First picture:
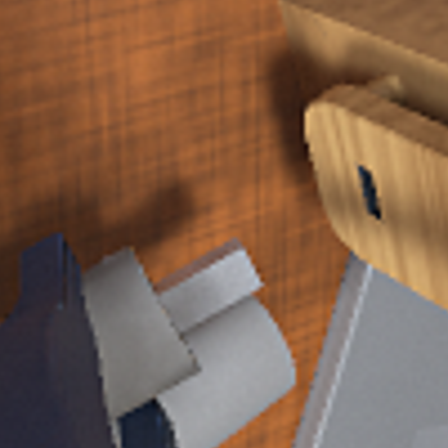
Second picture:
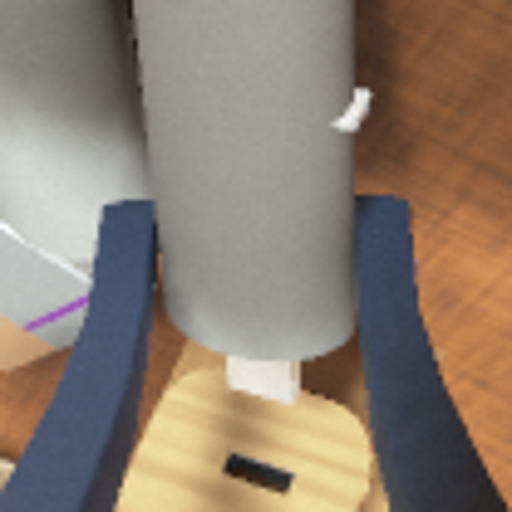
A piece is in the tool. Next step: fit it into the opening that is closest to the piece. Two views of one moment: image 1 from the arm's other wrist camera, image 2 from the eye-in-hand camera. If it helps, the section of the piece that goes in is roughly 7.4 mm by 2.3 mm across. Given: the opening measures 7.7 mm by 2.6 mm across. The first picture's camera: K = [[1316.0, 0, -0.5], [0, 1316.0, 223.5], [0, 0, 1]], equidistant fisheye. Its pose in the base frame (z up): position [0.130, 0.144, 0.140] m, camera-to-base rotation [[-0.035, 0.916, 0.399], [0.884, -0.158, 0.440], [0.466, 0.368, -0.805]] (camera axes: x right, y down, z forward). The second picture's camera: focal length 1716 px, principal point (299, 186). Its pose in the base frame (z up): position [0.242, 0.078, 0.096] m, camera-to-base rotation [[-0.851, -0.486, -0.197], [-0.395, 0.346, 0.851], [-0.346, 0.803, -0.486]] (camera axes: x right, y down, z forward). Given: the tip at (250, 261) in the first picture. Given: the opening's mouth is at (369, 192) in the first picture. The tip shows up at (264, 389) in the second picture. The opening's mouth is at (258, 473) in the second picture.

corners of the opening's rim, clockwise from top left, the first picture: (357, 165), (371, 172), (381, 219), (368, 212)
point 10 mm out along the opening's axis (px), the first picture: (312, 233)
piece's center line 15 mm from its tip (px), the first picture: (145, 320)
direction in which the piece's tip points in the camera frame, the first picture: [0.86, -0.50, -0.10]
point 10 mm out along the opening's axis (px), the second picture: (257, 439)
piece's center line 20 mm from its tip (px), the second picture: (256, 250)
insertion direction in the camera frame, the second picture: [-0.01, 0.52, 0.86]
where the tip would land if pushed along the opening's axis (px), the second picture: (266, 453)
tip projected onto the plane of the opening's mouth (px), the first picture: (356, 186)
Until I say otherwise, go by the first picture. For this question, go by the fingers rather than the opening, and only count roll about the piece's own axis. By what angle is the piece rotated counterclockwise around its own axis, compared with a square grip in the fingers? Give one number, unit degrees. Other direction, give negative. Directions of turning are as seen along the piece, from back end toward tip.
-23
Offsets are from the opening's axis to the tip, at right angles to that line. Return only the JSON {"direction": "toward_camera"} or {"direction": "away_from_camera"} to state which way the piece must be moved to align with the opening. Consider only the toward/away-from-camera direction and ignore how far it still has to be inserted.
{"direction": "toward_camera"}
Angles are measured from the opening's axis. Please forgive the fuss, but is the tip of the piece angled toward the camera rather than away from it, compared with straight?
Yes
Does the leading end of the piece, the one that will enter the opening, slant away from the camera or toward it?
toward
